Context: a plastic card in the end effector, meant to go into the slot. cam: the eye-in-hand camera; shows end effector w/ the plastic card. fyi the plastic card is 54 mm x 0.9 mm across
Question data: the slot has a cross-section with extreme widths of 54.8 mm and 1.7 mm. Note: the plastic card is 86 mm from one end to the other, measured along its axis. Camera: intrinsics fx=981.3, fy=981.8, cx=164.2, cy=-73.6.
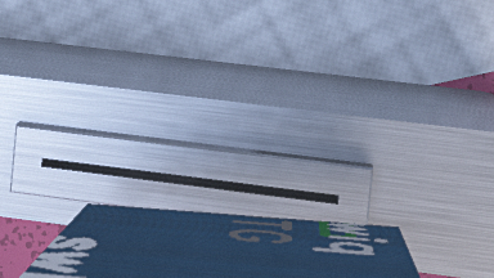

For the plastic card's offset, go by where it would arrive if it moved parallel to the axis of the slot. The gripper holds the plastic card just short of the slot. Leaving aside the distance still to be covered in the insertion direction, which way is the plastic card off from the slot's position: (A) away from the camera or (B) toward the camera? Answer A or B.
A
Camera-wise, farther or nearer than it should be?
Farther
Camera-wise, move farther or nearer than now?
Nearer
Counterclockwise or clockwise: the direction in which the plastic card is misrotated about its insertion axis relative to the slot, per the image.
counterclockwise
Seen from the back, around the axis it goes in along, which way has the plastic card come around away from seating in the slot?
Counterclockwise
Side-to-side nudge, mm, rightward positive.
-10 mm
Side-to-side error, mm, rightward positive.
10 mm
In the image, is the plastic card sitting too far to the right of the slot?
Yes
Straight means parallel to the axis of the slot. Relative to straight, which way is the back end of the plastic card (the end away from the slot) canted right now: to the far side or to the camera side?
Camera side
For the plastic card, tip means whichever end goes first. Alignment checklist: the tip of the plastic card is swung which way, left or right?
right
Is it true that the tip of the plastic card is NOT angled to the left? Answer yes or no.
yes
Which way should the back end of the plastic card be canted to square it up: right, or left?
It should be canted right.
